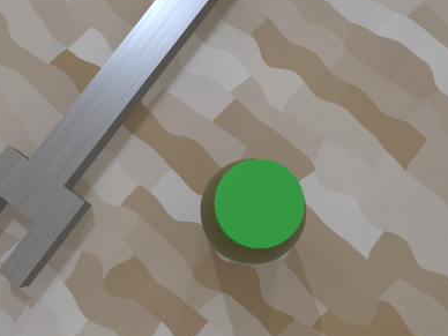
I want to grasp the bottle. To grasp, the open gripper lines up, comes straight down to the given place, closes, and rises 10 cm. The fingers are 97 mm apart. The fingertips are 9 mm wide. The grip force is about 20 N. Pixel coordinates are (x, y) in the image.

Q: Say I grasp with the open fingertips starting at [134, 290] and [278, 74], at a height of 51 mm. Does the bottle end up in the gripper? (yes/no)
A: no
